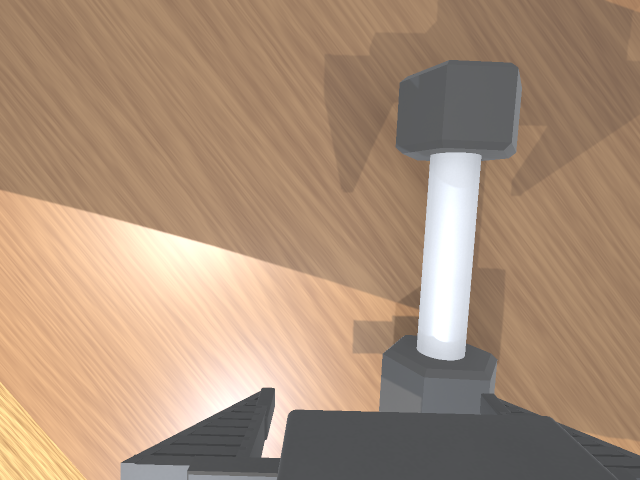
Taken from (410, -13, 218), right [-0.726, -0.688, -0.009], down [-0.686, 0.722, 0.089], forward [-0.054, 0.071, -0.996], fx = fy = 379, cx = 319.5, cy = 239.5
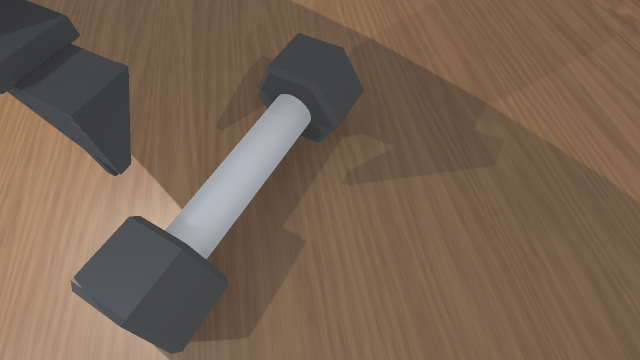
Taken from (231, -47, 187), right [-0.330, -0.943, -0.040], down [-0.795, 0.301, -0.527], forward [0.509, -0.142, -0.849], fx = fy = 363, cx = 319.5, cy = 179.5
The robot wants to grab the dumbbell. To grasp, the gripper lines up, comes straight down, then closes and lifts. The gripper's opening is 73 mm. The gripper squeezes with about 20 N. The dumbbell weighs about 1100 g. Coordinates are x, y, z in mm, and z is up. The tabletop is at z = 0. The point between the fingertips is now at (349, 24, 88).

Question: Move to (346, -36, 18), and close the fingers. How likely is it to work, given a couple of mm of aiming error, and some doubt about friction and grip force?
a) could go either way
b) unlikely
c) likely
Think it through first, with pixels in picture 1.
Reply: Open fingertips: (373, 255) and (511, 259)
Their height above the table: 18 mm
Way in: clear.
The fingers overlap it by 20 mm from their tips.
Width at the pads: 23 mm
Once gripped, the pads press on it head-on.
Weight: about 1100 g
Center of mass: (447, 255), 3 mm horizontally from the middle of where it's gripped
The pads can hold that.
Answer: c
